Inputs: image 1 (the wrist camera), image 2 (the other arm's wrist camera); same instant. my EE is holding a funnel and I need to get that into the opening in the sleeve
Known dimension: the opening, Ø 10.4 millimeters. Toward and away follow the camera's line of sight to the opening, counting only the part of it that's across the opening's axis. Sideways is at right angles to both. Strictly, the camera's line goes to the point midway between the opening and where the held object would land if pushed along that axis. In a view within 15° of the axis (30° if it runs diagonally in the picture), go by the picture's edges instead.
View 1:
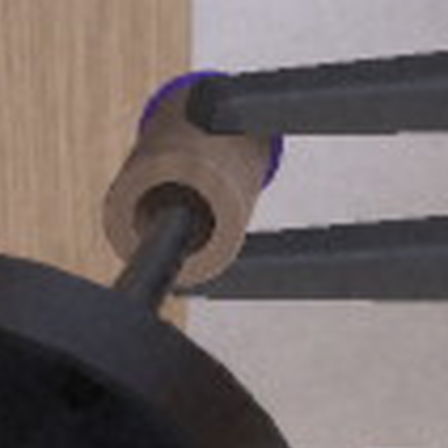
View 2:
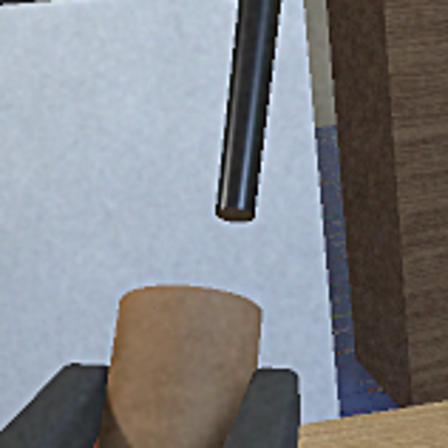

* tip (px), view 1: (177, 225)
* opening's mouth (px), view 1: (173, 220)
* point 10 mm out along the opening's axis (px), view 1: (159, 251)
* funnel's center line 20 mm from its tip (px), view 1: (138, 294)
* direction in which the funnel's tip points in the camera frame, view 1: [0.07, -0.30, 0.95]
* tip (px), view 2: (234, 215)
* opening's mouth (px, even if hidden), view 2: (192, 305)
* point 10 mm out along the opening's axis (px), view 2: (200, 232)
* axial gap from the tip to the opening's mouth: 12.0 mm
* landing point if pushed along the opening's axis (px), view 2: (225, 302)
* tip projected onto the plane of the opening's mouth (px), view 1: (193, 190)

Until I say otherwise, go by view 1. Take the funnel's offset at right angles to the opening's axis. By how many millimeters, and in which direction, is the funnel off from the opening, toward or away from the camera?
4.8 mm toward the camera

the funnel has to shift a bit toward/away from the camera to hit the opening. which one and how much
away, 4.8 mm

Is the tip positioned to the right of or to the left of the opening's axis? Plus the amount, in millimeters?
0.6 mm right

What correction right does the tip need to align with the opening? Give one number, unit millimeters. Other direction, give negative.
-0.6

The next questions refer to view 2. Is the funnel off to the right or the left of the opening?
It's off to the right.
